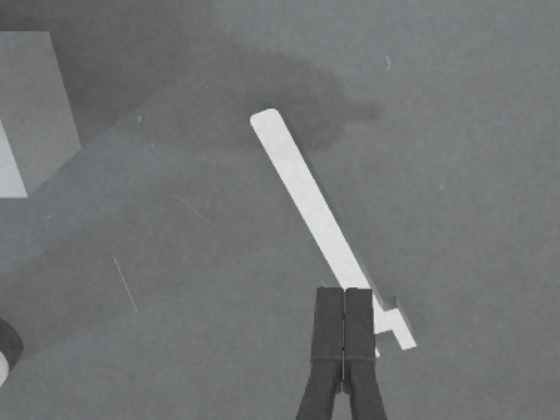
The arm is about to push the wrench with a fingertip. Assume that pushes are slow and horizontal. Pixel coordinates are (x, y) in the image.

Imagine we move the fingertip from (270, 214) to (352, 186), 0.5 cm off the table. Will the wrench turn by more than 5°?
Yes.

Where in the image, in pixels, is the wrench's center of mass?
(341, 253)
